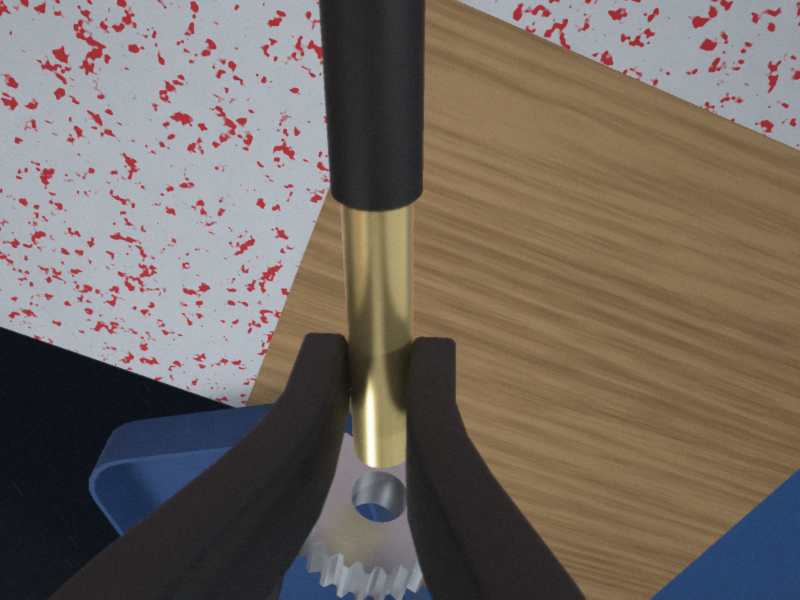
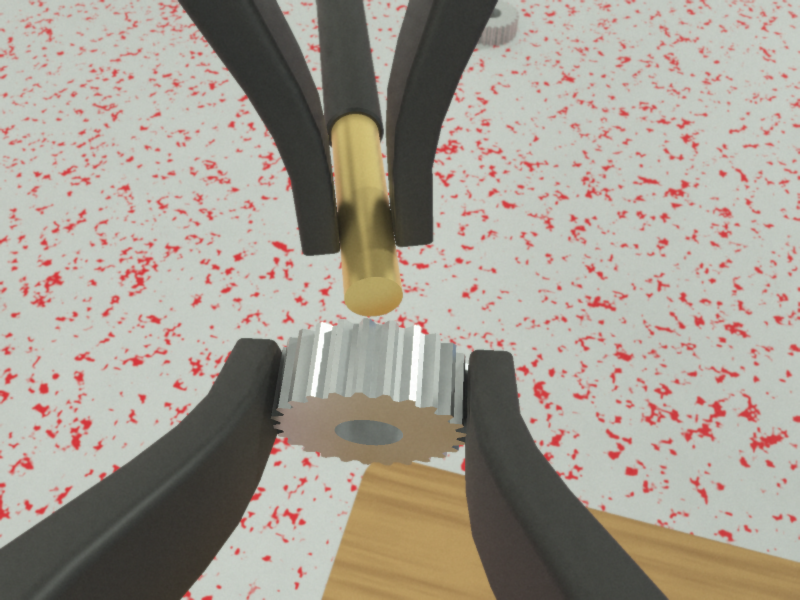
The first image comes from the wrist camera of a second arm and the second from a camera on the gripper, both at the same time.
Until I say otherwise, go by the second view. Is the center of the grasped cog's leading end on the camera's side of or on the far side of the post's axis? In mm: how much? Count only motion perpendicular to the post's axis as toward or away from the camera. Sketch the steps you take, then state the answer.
The second view: leading end at (375,364), post at (373,297)
The first view: leading end at (379,496), post at (383,446)
Let g be the gap along the axis, d the offset away from the second view's camera, and s the offset to the right in the second view
s ≈ -1.0 mm
In the second view it looks 11.4 mm out along the axis: 0.74 g + 0.67 d = 11.4
In the first view it looks 9.5 mm out along the axis: 0.72 g - 0.69 d + 0.09 s = 9.5
Solving: g = 14.4 mm, d = 1.1 mm
=> Far side, 1.1 mm
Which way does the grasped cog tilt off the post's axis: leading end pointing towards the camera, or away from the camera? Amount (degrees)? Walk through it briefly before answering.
Leading end at (375,364)
10 mm back along its center line: (370,419)
If it were straight, that would be at (380,414)
The difference has a component of 5.9 px away from the camera
At about 3.38 px/mm, that's 5.9 / 3.38 = 1.7 mm
Its back end leans asin(1.7 / 10) = 10° that way, so its leading end points towards the camera
=> Towards, 10°
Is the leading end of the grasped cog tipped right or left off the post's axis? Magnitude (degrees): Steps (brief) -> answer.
Leading end at (375,364)
10 mm back along its center line: (370,419)
If it were straight, that would be at (380,414)
The difference has a component of 11.3 px left
At about 6.17 px/mm, that's 11.3 / 6.17 = 1.8 mm
Its back end leans asin(1.8 / 10) = 10° that way, so its leading end points right
=> Right, 10°
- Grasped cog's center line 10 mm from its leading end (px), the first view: (372,521)
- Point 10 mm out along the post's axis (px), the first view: (383,484)
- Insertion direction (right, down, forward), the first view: [0.00, -0.84, -0.54]
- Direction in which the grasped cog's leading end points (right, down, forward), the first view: [0.17, -0.71, -0.68]
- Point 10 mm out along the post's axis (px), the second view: (378,340)
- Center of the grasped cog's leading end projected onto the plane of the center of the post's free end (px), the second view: (368,301)
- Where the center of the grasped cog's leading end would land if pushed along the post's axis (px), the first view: (378,441)
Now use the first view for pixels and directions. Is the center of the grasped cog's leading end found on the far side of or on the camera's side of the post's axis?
Far side
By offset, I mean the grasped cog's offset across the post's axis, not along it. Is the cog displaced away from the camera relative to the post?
Yes
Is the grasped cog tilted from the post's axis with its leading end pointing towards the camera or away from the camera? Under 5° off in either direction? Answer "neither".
Towards
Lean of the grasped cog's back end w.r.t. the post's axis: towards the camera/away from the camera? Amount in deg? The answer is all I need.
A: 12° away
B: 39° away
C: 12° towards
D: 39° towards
A
